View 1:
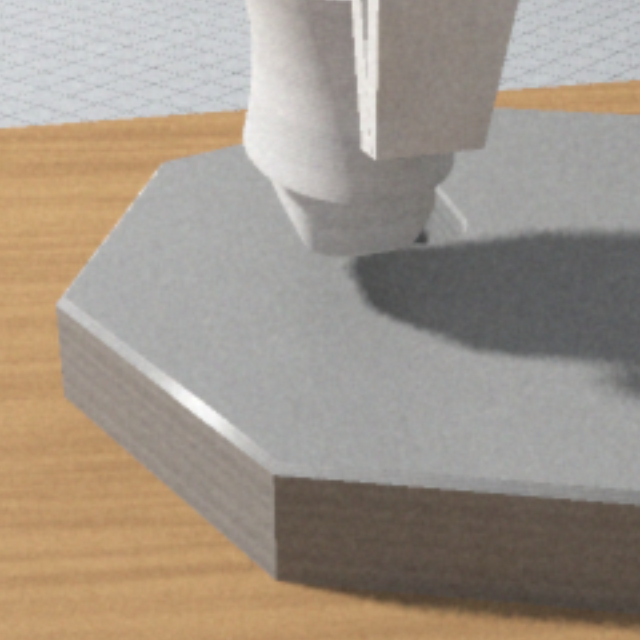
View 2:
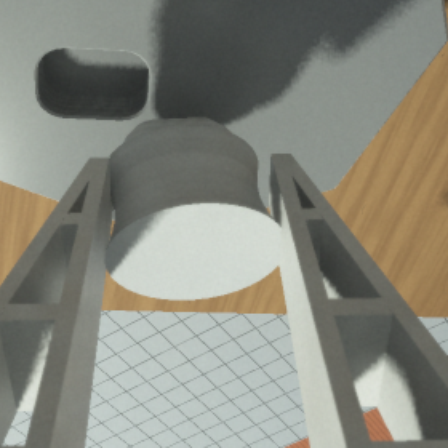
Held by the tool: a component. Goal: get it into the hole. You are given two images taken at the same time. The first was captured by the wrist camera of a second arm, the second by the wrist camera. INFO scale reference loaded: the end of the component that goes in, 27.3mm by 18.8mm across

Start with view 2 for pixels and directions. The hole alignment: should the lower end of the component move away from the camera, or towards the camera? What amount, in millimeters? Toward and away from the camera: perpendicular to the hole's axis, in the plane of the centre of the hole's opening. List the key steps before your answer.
View 2: leading end at (175, 144), hole at (93, 84)
View 1: leading end at (348, 215), hole at (386, 207)
Let g be the gap along the axis, d the offset away from view 2's camera, and s the offset to the right in view 2
s ≈ 21.0 mm
In view 2 it looks 11.5 mm out along the axis: 0.5 g + 0.86 d - 0.11 s = 11.5
In view 1 it looks -1.2 mm out along the axis: 0.93 g - 0.1 d - 0.36 s = -1.2
Solving: g = 8.1 mm, d = 11.4 mm
Final answer: 11.4 mm towards
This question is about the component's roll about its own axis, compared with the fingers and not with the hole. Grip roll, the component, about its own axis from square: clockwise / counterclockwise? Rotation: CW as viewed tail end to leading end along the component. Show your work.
Across its leading end, its midline runs from (130, 146) to (220, 141)
Square in the fingers, that would run from (131, 148) to (220, 139)
So it's rolled about 3° clockwise
Final answer: Clockwise
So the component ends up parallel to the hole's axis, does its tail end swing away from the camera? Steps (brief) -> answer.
If it were straight, the component would be seen about 35° from end-on
It's seen about 38° from end-on
Its tail end leans 38 - 35 = 3° away from the camera, so its leading end points towards the camera
Final answer: No
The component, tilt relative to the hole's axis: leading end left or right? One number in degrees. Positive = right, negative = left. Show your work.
Leading end at (175, 144)
30 mm back along its center line: (192, 231)
If it were straight, that would be at (181, 227)
The difference has a component of 11.6 px right
At about 4.8 px/mm, that's 11.6 / 4.8 = 2.4 mm
Its tail end leans asin(2.4 / 30) = 5° that way, so its leading end points left
Final answer: -5
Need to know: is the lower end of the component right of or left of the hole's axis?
Right
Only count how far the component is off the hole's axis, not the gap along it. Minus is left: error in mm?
21.0 mm
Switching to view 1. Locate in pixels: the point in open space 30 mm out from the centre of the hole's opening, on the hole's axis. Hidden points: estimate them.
(389, 11)
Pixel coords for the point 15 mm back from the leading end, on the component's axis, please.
(347, 112)
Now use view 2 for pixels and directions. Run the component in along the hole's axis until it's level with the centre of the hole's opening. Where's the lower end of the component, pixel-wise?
(174, 125)
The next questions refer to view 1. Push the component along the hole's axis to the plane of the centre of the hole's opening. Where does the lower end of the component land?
(348, 271)
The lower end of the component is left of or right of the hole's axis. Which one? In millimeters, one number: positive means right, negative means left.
-5.4
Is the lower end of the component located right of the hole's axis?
No
